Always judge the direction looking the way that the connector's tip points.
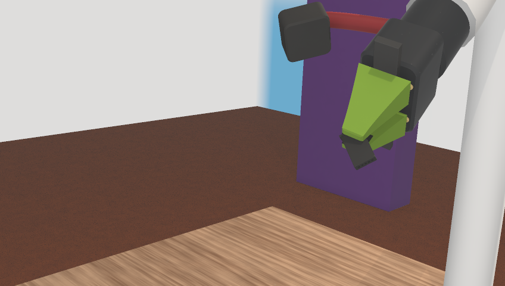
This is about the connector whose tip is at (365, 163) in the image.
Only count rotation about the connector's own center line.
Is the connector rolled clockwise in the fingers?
Yes

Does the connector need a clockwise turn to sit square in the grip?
No
